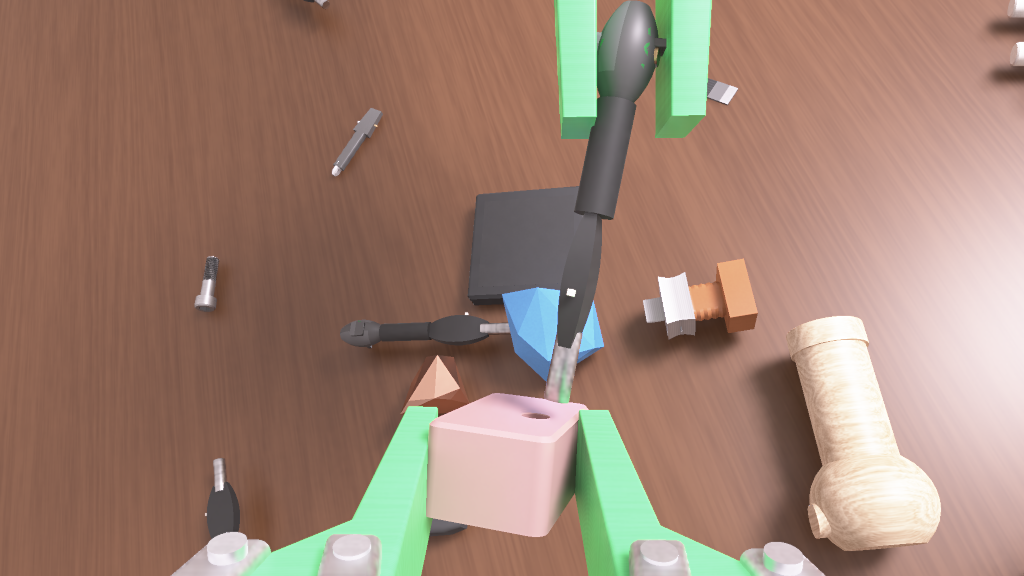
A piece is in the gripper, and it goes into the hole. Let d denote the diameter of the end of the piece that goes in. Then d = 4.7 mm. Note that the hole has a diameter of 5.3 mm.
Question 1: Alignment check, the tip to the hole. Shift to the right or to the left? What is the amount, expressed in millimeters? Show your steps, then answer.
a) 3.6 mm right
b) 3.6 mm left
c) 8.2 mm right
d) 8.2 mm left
Tip at (555, 400), hole at (535, 415)
Gap along the axis ≈ 3.5 mm
Pushed straight in, it lands at (554, 419)
Its miss has a component of 19.2 px to the right
Scale that way ≈ 5.4 px/mm
Offset = 19.2 / 5.4 = 3.6 mm
Answer: b
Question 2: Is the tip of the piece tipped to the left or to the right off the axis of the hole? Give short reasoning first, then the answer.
Tip at (555, 400)
50 mm back along its center line: (610, 134)
If it were straight, that would be at (579, 129)
The difference has a component of 31.0 px to the right
At about 5.47 px/mm, that's 31.0 / 5.47 = 5.7 mm
Its tail end leans asin(5.7 / 50) = 7° that way, so its tip points to the left
Answer: left
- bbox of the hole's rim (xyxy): [521, 412, 549, 418]
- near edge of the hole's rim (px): (534, 418)
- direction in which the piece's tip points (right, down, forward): [-0.20, 0.98, 0.00]
